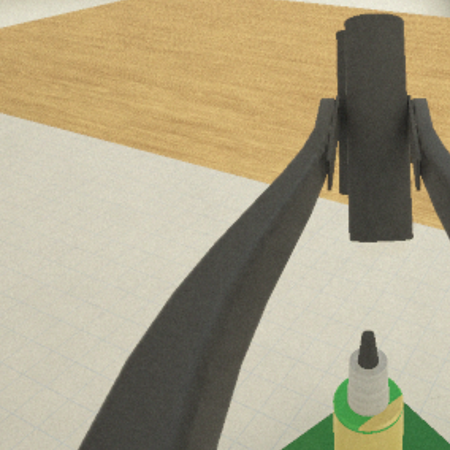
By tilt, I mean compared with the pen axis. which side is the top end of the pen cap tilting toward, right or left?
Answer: left
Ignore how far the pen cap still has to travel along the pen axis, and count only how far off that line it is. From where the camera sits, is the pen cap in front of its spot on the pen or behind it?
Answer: in front
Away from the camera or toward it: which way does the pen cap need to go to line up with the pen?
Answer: away
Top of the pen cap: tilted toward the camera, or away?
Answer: Away
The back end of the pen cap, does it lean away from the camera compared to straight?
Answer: Yes
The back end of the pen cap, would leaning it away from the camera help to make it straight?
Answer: No
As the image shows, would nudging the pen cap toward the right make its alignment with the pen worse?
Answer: Yes
